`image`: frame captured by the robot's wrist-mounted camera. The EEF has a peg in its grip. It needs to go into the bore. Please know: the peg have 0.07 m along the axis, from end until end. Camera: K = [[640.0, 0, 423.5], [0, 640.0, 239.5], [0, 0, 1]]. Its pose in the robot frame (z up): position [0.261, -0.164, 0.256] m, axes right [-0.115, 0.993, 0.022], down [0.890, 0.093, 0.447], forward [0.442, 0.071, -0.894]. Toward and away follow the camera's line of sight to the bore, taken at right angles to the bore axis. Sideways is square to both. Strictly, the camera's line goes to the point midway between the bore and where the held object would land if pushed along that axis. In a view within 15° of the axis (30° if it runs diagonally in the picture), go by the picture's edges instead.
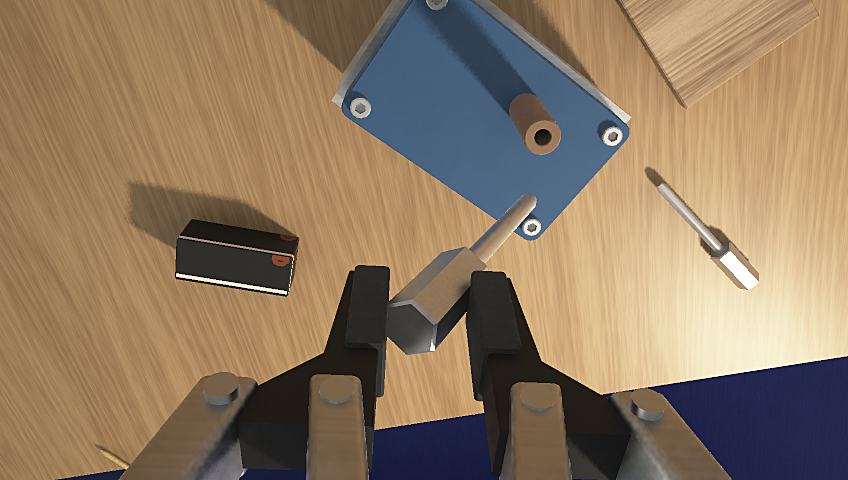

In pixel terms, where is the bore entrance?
[542, 137]
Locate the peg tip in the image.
[530, 198]
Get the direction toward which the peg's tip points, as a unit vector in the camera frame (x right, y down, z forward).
[0.43, -0.36, 0.83]
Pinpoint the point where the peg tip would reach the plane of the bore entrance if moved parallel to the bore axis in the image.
[517, 169]
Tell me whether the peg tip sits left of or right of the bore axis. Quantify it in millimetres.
left, 10 mm
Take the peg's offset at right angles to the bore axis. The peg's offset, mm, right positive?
-10 mm
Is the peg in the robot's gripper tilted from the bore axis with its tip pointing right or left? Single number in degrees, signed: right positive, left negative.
21
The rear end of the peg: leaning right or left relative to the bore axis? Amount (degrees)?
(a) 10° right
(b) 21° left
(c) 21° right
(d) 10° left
b
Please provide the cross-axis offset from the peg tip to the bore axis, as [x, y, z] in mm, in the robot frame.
[-10.1, 5.2, 0.0]
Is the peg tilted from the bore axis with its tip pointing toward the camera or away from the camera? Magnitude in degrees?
away, 16°
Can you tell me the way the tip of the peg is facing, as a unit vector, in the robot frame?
[0.00, 0.45, -0.89]
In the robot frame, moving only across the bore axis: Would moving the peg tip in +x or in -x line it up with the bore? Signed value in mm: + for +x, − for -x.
-10
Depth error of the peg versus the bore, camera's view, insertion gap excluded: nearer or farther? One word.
farther
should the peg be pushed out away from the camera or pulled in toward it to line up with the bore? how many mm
pulled in toward the camera, 5 mm
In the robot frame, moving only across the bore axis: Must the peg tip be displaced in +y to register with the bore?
yes
